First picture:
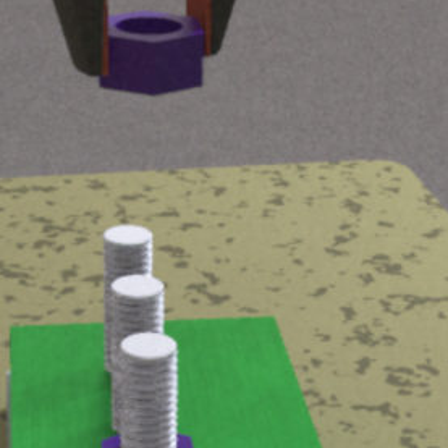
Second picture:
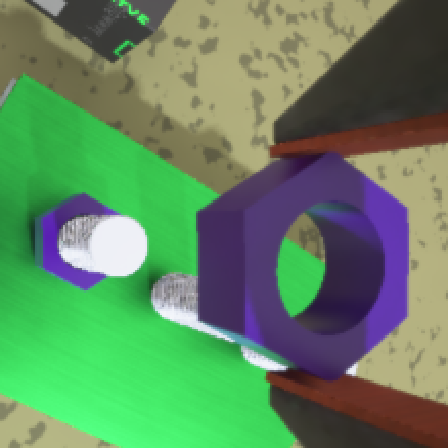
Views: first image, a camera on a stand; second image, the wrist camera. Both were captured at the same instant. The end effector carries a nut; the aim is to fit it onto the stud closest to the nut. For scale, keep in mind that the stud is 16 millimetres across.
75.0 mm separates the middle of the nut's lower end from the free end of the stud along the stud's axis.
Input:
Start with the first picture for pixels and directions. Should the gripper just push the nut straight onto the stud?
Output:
Yes. It's lined up and straight, so slide it straight on.
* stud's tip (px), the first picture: x=148, y=344
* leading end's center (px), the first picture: x=148, y=78
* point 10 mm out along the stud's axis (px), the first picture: x=148, y=311
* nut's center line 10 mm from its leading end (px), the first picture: x=148, y=39
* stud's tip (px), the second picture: x=119, y=246
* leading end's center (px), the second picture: x=277, y=262
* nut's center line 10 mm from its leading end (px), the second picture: x=318, y=266
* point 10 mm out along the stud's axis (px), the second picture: x=132, y=247
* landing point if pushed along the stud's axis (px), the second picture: x=118, y=245
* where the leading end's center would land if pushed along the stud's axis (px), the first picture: x=148, y=345
